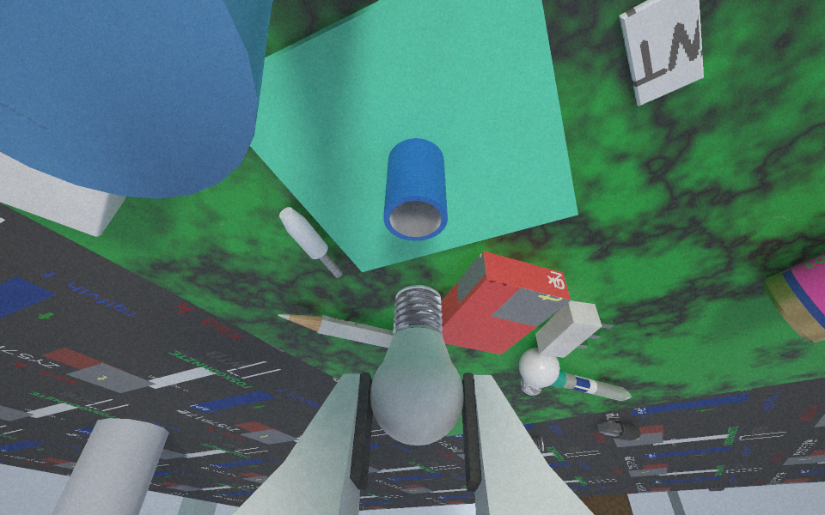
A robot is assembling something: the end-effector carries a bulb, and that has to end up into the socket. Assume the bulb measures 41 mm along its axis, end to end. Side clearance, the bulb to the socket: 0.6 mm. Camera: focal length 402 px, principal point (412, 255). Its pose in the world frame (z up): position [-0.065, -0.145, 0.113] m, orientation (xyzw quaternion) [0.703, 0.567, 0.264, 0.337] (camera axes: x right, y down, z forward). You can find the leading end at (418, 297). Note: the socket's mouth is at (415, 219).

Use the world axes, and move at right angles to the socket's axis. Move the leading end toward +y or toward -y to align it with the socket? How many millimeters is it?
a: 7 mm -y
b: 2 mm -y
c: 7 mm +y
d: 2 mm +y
d
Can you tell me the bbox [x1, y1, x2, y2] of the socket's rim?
[389, 200, 441, 236]
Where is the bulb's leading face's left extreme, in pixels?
(395, 296)
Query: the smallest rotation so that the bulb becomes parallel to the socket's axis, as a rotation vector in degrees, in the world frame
[0, 0, 0]
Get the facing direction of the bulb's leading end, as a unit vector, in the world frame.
[0.00, 0.01, -1.00]
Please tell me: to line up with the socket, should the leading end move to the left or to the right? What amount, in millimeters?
Left, 1 mm
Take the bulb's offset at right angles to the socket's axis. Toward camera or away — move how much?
16 mm toward the camera.
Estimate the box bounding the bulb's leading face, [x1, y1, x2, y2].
[395, 284, 440, 309]
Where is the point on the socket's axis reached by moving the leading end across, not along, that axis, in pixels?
(415, 264)
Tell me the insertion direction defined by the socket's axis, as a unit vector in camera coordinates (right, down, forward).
[0.01, -0.77, 0.63]
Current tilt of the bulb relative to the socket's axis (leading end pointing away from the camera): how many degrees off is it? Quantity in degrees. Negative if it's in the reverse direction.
0
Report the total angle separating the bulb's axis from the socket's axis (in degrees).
0°
